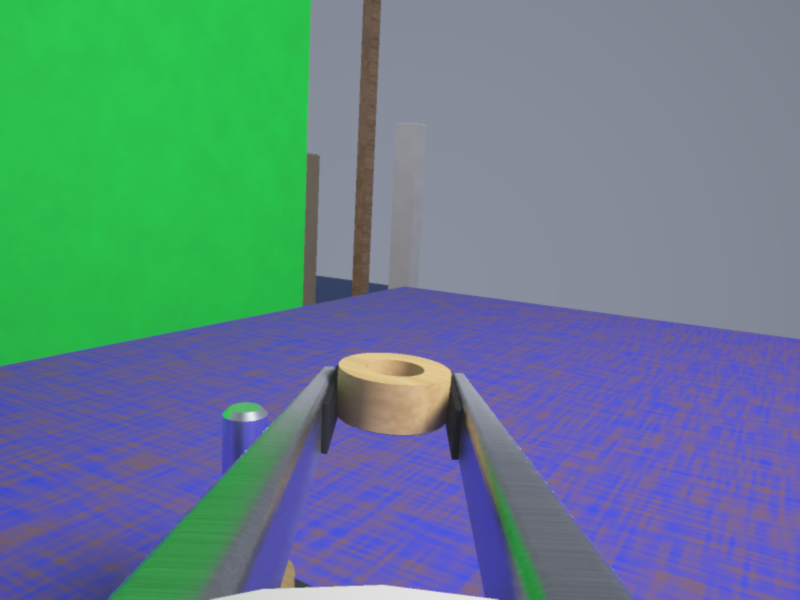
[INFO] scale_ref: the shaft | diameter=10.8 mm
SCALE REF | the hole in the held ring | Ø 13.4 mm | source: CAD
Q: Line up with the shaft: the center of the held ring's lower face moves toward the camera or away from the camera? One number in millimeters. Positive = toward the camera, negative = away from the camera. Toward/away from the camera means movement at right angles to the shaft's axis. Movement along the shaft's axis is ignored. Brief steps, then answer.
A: Leading end at (390, 415), shaft at (245, 407)
Gap along the axis ≈ 2.4 mm
Pushed straight on, it lands at (390, 424)
Its miss has a component of 15.9 px toward the camera
Scale that way ≈ 1.42 px/mm
Offset = 15.9 / 1.42 = 11.2 mm
=> -11.2
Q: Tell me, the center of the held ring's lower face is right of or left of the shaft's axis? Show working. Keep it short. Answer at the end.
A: Leading end at (390, 415), shaft at (245, 407)
Gap along the axis ≈ 2.4 mm
Pushed straight on, it lands at (390, 424)
Its miss has a component of 145.3 px right
Scale that way ≈ 4.27 px/mm
Offset = 145.3 / 4.27 = 34.0 mm
=> right
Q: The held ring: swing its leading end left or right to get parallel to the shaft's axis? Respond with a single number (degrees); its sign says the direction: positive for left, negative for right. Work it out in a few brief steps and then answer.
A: Leading end at (390, 415)
10 mm back along its center line: (394, 373)
If it were straight, that would be at (392, 372)
The difference has a component of 1.7 px right
At about 4.36 px/mm, that's 1.7 / 4.36 = 0.4 mm
Its tail end leans asin(0.4 / 10) = 2° that way, so its leading end points left
=> -2
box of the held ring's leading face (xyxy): [335, 396, 445, 436]
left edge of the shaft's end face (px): (229, 407)
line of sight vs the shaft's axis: 71°
